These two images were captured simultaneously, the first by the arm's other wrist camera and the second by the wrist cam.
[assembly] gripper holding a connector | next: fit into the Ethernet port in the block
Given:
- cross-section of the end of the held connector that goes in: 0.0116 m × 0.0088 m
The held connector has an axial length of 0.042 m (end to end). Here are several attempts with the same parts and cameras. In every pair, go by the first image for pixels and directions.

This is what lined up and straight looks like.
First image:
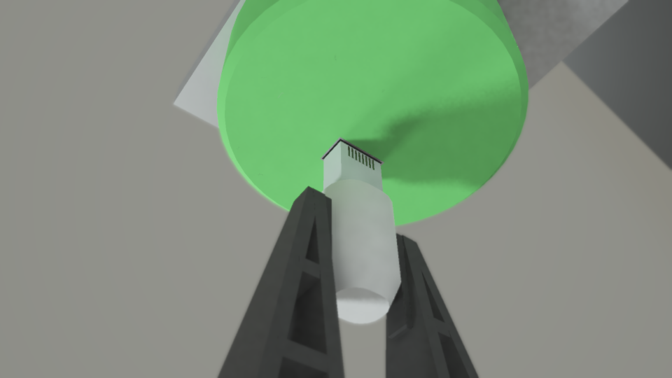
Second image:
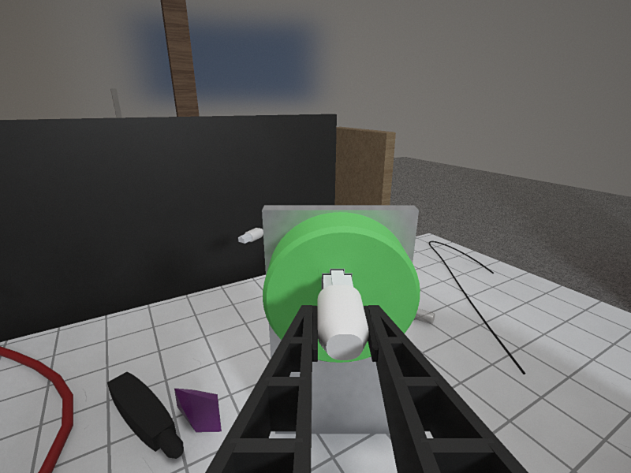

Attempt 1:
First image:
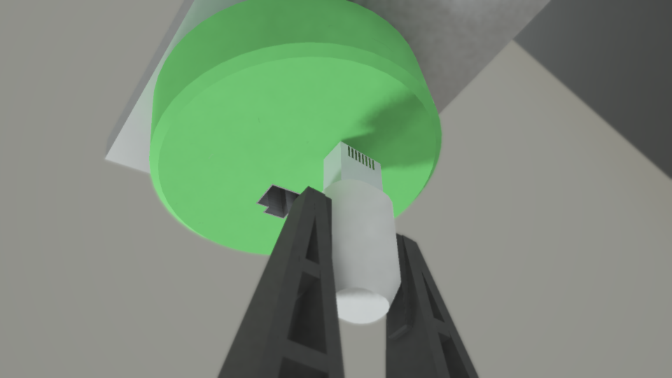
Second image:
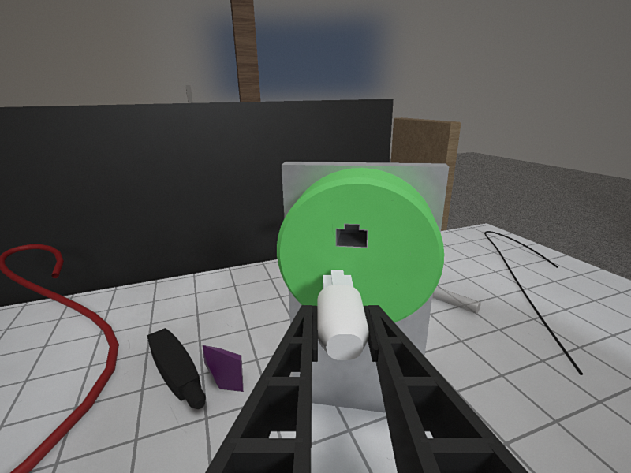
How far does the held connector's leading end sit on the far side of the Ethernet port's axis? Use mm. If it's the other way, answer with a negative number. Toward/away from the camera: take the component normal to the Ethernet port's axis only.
-11
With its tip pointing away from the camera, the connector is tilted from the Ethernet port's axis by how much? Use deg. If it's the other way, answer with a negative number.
+6.2
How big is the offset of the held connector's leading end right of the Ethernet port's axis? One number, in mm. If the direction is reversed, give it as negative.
+17
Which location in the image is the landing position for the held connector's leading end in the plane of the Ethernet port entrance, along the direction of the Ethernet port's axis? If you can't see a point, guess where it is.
x=351, y=157
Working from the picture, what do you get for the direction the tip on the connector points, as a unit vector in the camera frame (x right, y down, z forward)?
[0.00, -0.69, 0.73]

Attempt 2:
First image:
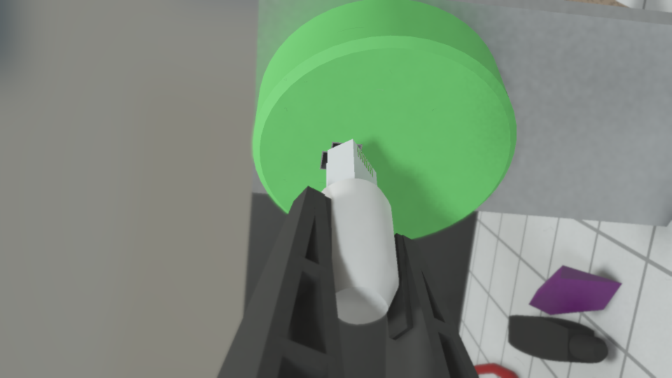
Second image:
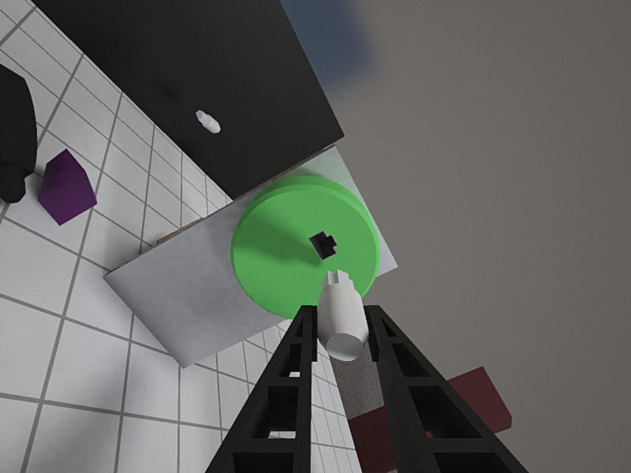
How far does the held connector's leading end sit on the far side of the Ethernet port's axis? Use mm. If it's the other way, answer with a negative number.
-12
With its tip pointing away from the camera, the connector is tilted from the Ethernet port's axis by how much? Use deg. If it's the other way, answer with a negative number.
0.0
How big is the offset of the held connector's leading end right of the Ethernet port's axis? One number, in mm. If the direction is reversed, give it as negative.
+2
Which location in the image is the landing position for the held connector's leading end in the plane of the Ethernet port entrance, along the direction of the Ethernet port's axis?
x=350, y=125
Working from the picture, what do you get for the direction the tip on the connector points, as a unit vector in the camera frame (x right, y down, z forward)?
[0.00, -0.69, 0.73]
